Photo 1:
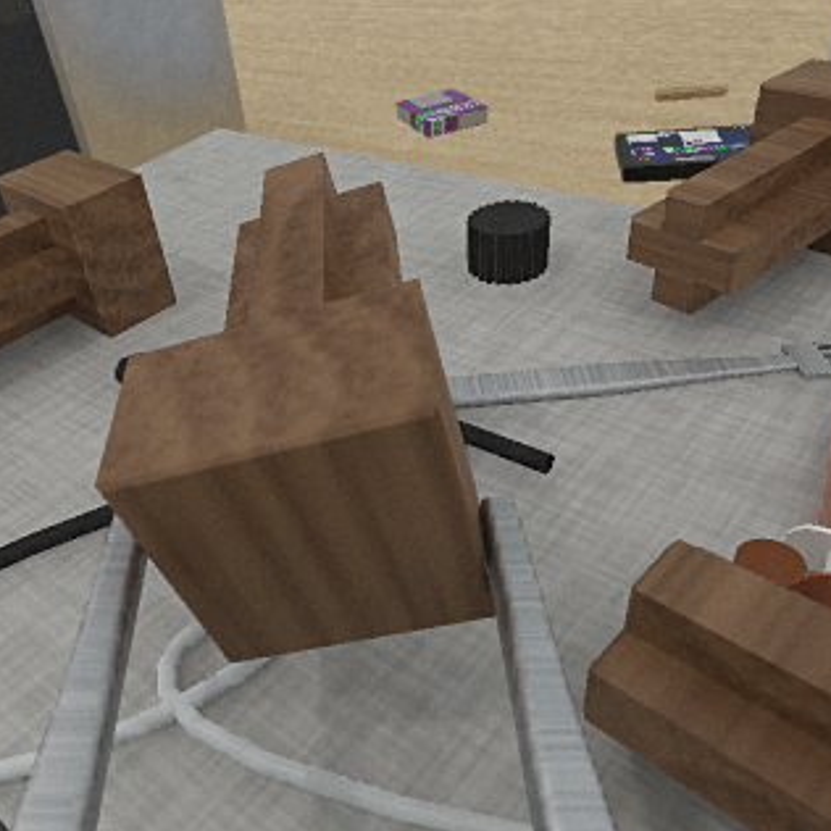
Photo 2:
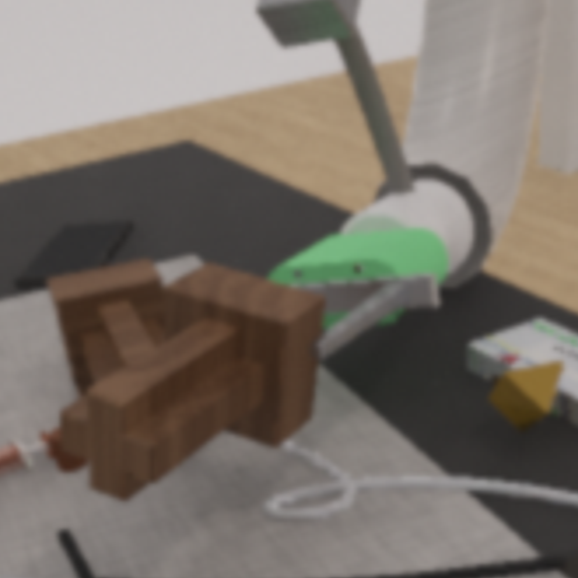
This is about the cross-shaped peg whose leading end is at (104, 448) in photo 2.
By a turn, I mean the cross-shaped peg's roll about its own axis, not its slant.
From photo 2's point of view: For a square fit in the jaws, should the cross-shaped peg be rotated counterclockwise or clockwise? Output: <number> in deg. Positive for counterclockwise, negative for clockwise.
+18
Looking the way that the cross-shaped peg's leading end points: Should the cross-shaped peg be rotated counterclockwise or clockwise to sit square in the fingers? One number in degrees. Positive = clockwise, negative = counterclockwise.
+18
